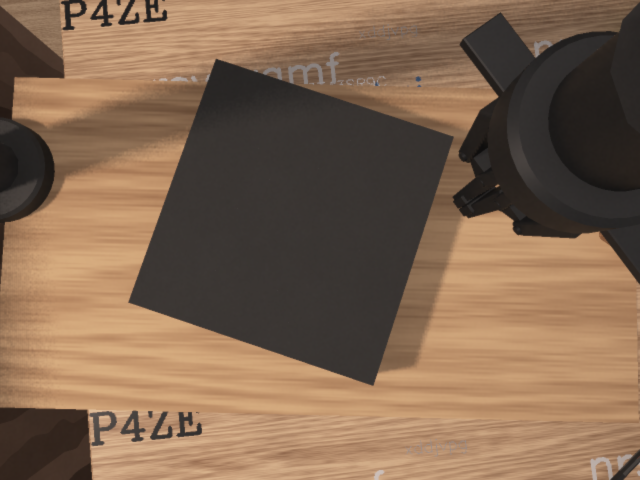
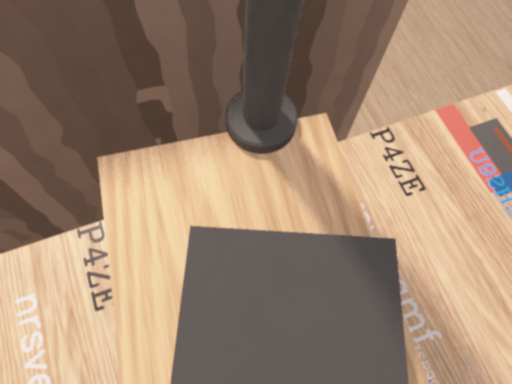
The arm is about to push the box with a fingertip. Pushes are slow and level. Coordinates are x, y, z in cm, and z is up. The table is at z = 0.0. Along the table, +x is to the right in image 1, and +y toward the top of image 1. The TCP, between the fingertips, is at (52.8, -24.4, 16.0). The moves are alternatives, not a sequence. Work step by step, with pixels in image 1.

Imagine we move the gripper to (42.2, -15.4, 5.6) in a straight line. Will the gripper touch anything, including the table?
Path of the gripper's tip: (471, 199) to (297, 106)
Height above the table: 16.0 cm to 5.6 cm
Nothing is in the way.
Answer: No

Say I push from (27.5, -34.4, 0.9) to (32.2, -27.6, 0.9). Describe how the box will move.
Center of mass: (294, 222)
Path: (127, 342) to (182, 262)
Looking along the push, its line passes 6.1 cm left of the center of mass.
Pushing on the left turns it clockwise.
Answer: It slides, and turns clockwise by about 10° (seen from above).

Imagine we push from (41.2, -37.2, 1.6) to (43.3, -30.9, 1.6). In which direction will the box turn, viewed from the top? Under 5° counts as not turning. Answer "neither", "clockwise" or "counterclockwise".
Center of mass: (294, 222)
Path: (286, 376) to (312, 300)
Looking along the push, its line passes 3.5 cm right of the center of mass.
Pushing on the right turns it counterclockwise.
Answer: counterclockwise

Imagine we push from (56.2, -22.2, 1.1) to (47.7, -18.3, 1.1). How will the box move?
Center of mass: (294, 222)
Path: (461, 200) to (362, 155)
Looking along the push, its line passes 7.9 cm right of the center of mass.
Pushing on the right turns it counterclockwise.
Answer: It slides, and turns counterclockwise by about 25° (seen from above).

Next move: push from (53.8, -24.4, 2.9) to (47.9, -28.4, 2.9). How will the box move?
Center of mass: (294, 222)
Path: (438, 222) to (366, 271)
Looking along the push, its line passes 6.8 cm left of the center of mass.
Pushing on the left turns it clockwise.
Answer: It slides, and turns clockwise by about 15° (seen from above).

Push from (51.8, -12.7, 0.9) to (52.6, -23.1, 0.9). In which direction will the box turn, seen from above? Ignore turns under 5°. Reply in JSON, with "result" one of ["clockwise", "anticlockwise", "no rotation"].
Center of mass: (294, 222)
Path: (408, 93) to (419, 210)
Looking along the push, its line passes 10.8 cm left of the center of mass.
Pushing on the left turns it clockwise.
Answer: {"result": "clockwise"}

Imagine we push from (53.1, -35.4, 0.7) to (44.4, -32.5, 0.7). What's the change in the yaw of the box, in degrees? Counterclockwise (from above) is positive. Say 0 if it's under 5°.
Center of mass: (294, 222)
Path: (427, 353) to (324, 318)
Looking along the push, its line passes 6.9 cm left of the center of mass.
Pushing on the left turns it clockwise.
Answer: -18
